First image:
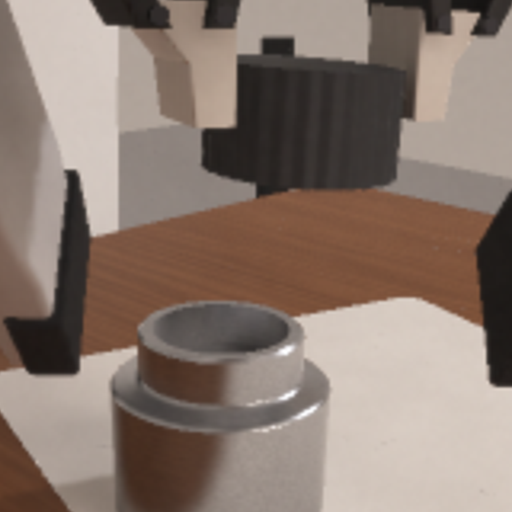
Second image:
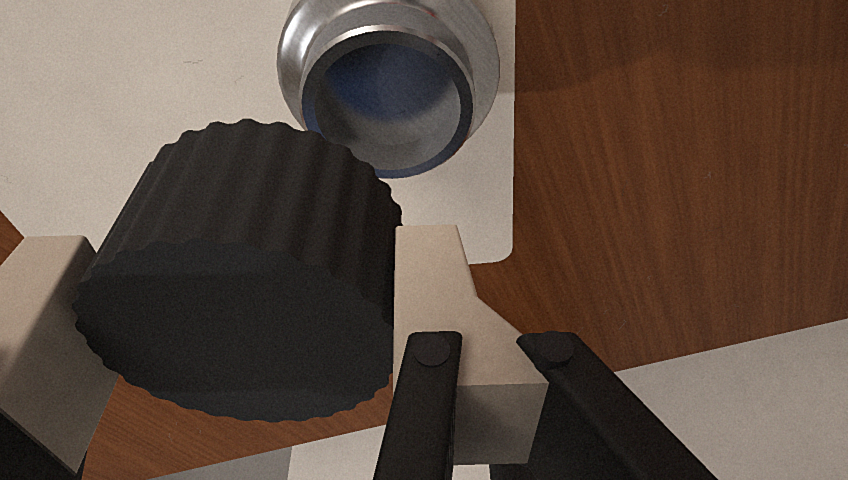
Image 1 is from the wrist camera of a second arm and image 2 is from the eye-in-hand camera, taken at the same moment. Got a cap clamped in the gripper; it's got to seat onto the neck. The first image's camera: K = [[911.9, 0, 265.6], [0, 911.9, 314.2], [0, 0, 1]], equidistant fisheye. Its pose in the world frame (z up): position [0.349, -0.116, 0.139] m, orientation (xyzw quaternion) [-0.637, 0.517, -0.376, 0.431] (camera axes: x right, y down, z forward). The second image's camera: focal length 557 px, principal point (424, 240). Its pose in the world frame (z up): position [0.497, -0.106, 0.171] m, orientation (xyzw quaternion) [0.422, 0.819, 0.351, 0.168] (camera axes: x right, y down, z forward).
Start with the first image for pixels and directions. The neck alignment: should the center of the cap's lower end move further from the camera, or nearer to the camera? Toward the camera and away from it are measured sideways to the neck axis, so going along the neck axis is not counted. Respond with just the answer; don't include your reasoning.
nearer
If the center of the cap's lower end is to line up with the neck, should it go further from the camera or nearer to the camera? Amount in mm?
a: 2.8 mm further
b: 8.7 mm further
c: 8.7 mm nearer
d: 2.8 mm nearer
c
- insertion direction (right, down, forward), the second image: [-0.02, -0.72, 0.70]
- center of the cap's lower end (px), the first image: (298, 169)
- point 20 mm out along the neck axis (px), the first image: (222, 252)
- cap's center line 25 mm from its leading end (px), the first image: (305, 71)
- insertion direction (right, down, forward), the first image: [-0.03, 0.94, 0.35]
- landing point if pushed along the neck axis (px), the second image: (303, 113)
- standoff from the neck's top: 40.1 mm
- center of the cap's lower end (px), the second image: (276, 229)
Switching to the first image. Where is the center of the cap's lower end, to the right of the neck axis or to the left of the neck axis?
right
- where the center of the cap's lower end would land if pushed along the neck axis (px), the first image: (292, 317)
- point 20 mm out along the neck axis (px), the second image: (385, 163)
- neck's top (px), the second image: (387, 112)
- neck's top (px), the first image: (221, 327)
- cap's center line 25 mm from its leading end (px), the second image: (246, 337)
